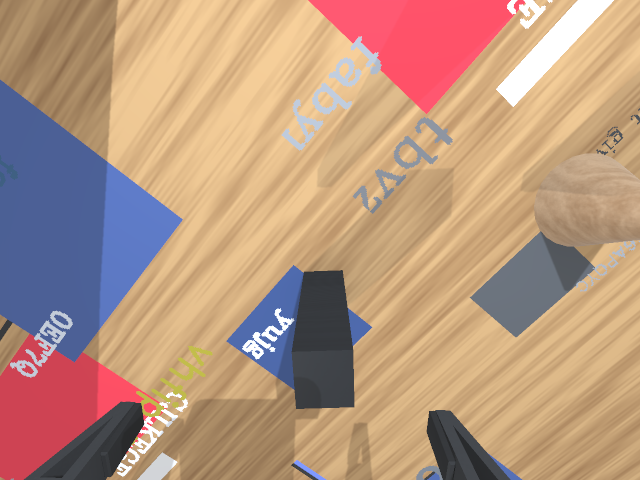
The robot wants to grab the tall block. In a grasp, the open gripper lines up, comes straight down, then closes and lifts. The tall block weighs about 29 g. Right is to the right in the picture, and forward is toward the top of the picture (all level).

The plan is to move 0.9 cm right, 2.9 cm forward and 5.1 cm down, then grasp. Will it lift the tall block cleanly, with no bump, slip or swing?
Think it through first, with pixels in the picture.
Open fingertips: (214, 265) and (420, 270)
Their height above the table: 3.3 cm
Way in: clear.
Between the pads: nothing. They close 0.9 cm to the side of it.
Answer: No.

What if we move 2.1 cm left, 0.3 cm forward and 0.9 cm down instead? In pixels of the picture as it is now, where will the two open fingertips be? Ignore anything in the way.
(92, 384) and (356, 391)

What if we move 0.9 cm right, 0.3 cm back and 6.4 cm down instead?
(228, 317) and (409, 322)

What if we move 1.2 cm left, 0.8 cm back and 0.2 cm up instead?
(106, 437) and (388, 445)

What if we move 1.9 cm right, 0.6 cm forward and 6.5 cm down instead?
(249, 301) and (432, 306)
